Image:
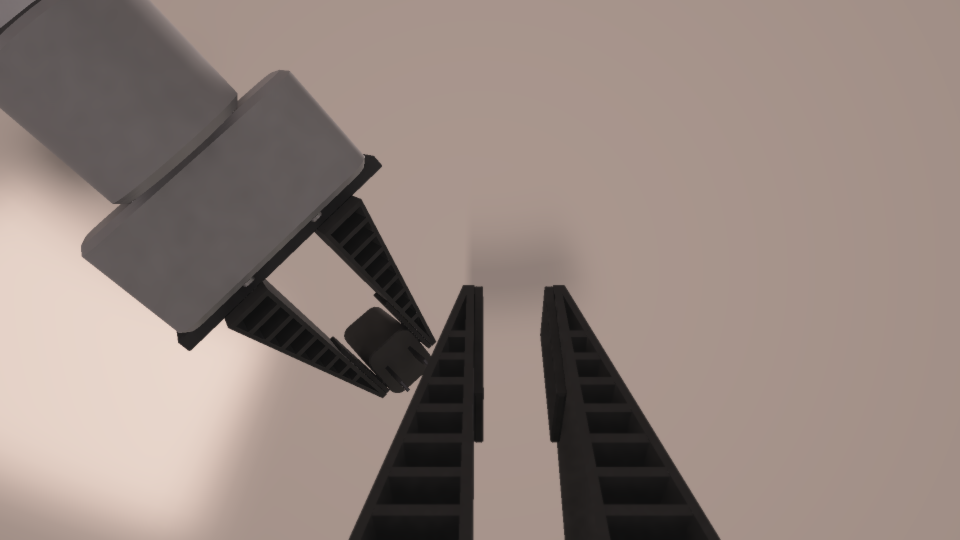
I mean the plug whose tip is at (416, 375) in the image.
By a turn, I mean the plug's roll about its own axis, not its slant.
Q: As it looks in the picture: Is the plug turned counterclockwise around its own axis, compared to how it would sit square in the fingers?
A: No
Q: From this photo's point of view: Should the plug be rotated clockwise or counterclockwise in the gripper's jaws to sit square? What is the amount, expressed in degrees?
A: Counterclockwise, 6°
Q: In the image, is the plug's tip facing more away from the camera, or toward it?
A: Toward
